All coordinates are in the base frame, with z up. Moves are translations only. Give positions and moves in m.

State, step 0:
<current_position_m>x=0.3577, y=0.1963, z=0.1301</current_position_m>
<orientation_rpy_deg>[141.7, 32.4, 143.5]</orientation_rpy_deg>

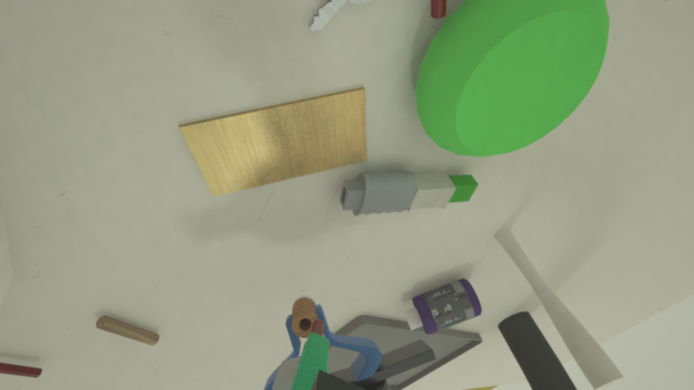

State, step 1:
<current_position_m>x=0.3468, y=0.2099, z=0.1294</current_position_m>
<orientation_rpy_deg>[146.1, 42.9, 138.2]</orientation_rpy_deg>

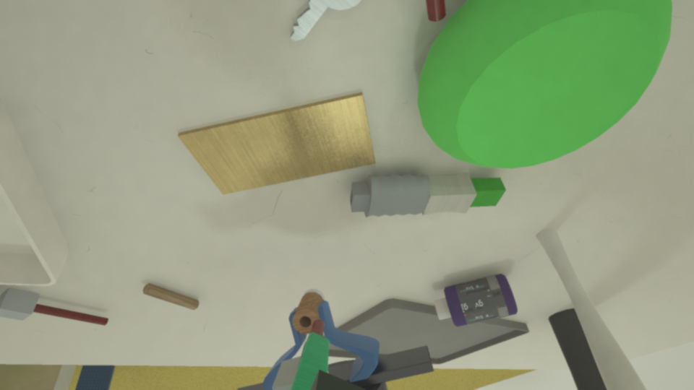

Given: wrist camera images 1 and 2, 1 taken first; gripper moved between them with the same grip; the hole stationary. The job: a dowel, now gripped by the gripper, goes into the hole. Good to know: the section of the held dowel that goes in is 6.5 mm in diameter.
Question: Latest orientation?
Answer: [146.1, 42.9, 138.2]
